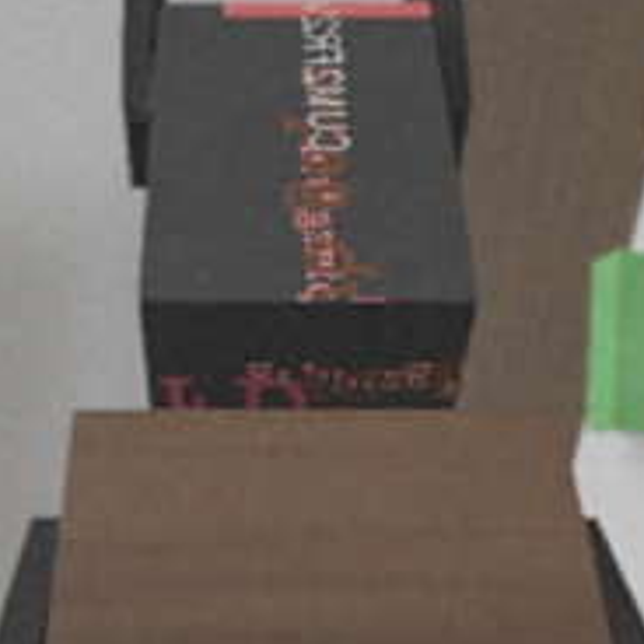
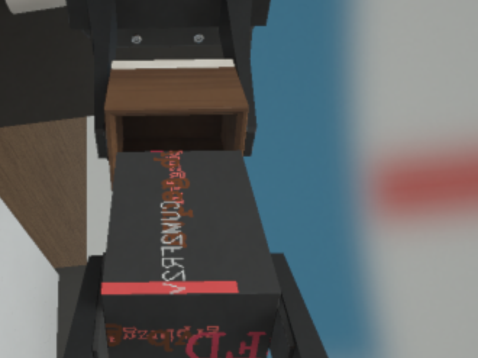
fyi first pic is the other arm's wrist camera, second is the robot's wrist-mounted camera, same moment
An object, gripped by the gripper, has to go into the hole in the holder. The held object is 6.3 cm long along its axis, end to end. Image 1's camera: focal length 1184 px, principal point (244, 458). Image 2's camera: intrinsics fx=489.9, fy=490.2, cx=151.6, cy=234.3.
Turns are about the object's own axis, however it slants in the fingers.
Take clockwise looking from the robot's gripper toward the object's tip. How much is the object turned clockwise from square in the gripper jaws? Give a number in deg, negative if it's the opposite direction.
0.0

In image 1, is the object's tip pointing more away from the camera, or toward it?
Toward
